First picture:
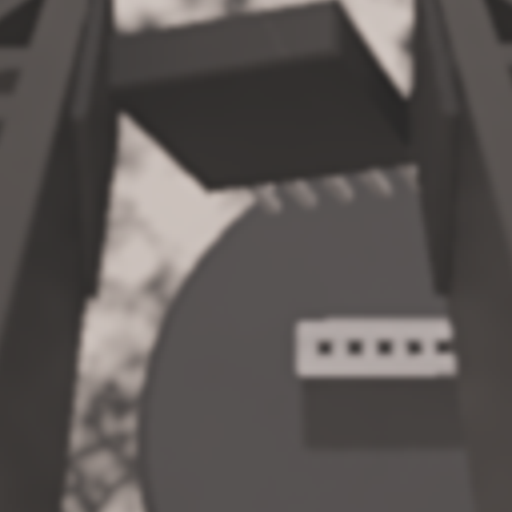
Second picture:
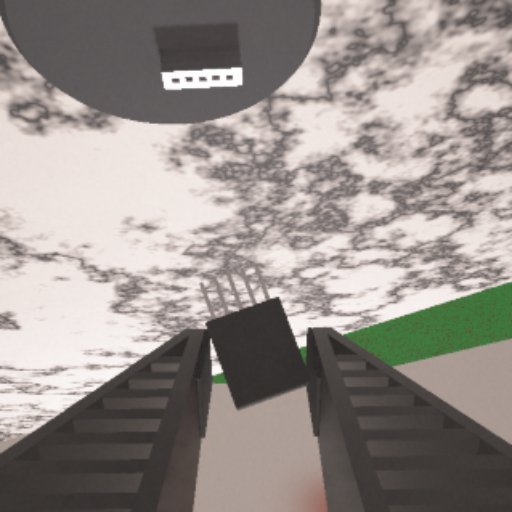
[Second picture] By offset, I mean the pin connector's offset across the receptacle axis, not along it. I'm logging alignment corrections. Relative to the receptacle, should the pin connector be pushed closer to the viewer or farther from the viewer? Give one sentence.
It should be pushed farther from the viewer.
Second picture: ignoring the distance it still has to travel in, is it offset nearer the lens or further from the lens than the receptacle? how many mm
nearer the lens, 1.1 mm
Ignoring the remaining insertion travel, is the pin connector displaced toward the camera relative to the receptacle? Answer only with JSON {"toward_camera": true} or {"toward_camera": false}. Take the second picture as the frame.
{"toward_camera": true}
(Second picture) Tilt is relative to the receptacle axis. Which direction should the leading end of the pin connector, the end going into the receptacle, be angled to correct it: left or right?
right
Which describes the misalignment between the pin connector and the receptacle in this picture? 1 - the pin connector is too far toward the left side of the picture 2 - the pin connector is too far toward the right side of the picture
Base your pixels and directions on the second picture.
2
